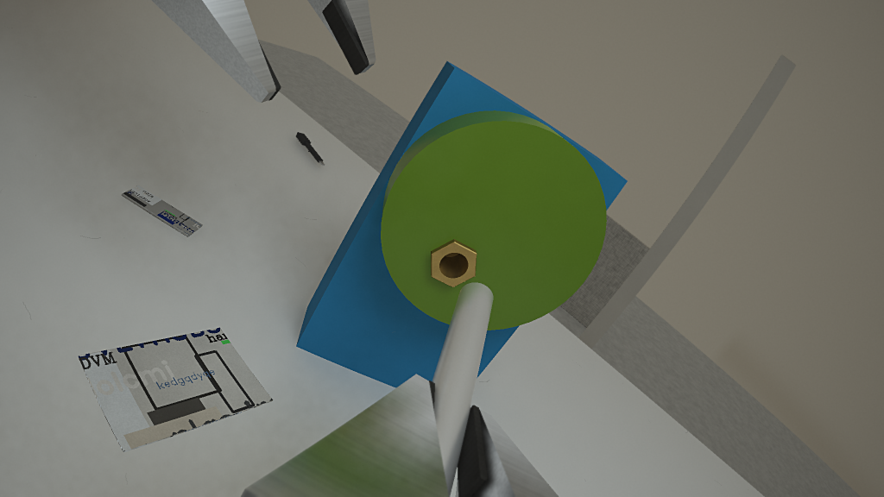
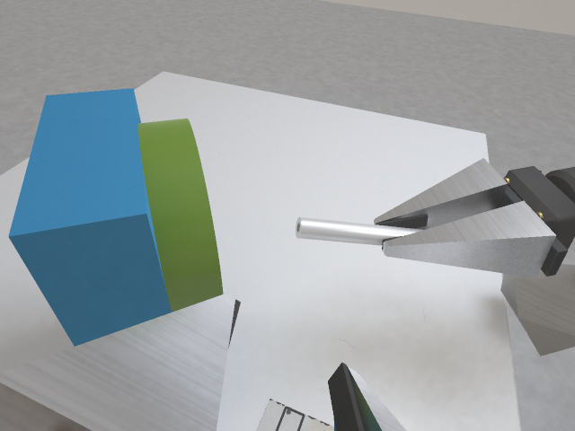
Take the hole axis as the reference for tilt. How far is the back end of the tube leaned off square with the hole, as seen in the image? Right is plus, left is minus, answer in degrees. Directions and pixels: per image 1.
-16.0°
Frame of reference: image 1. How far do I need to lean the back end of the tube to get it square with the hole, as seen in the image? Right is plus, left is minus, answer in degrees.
16.0°
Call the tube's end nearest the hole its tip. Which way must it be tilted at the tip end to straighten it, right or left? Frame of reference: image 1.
left
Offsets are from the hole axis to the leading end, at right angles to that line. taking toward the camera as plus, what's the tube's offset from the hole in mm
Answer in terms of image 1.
+13 mm
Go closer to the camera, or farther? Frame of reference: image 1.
Farther.
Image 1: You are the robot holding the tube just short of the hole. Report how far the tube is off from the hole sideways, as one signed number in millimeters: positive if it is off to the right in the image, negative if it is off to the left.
+6 mm
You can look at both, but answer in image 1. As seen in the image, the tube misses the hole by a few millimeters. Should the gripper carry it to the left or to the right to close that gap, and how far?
To the left, 6 mm
